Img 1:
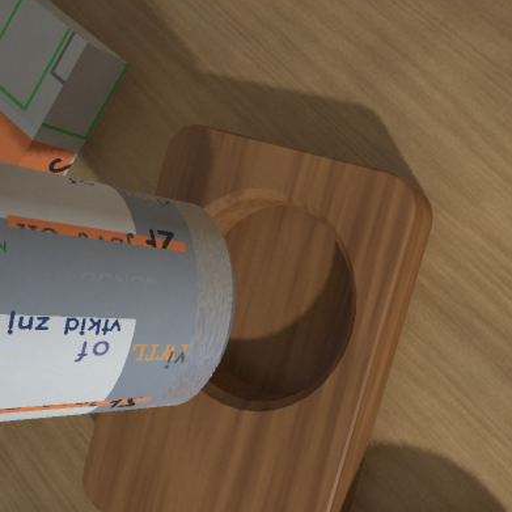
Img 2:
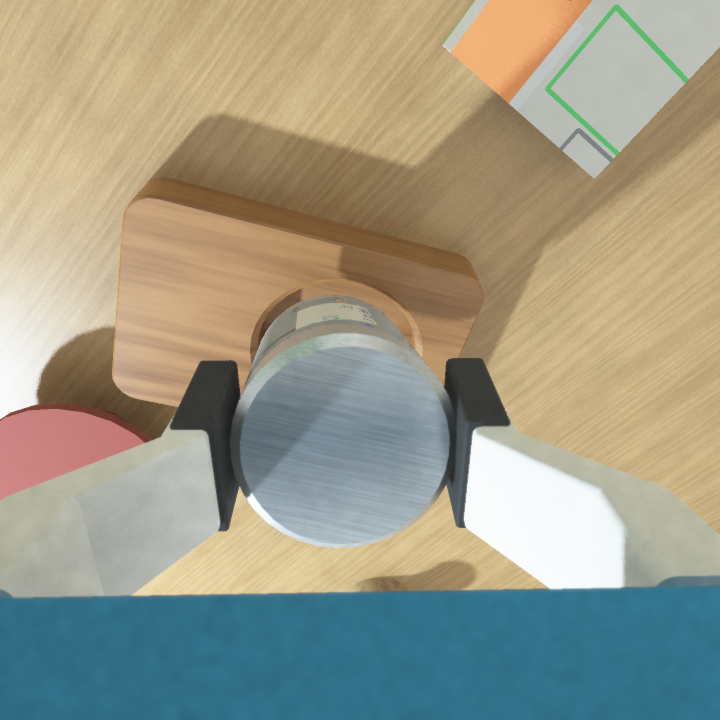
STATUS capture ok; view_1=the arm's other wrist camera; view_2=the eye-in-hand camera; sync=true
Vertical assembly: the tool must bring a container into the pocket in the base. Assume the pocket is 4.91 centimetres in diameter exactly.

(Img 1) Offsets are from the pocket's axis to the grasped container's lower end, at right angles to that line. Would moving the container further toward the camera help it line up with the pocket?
Yes
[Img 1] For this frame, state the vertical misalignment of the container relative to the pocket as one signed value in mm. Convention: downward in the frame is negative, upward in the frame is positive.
-0.8 mm
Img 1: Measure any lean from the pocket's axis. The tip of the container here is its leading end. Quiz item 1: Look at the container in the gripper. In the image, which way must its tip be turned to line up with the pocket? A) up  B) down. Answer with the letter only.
A
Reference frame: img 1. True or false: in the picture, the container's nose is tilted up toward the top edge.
False
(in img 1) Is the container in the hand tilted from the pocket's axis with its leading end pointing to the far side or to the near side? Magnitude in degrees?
21° to the near side
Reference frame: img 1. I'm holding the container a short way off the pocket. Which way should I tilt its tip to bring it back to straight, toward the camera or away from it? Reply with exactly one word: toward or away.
away
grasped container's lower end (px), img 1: [182, 303]
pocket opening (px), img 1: [253, 299]
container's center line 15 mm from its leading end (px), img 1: [107, 298]
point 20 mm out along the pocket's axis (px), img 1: [196, 299]
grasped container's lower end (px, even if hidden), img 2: [332, 368]
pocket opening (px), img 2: [336, 356]
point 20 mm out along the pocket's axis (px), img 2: [336, 396]
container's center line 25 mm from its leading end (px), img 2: [336, 394]
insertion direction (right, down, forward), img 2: [-0.03, -0.56, 0.83]
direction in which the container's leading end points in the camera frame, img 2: [-0.09, -0.22, 0.97]
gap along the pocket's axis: 16.2 mm
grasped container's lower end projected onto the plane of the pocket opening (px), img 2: [333, 338]
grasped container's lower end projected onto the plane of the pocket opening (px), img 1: [229, 302]
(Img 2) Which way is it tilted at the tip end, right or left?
left
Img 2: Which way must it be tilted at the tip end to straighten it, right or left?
right
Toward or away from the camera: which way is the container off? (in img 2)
Toward the camera
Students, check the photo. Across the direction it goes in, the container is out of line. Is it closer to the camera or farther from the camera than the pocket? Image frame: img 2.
Closer
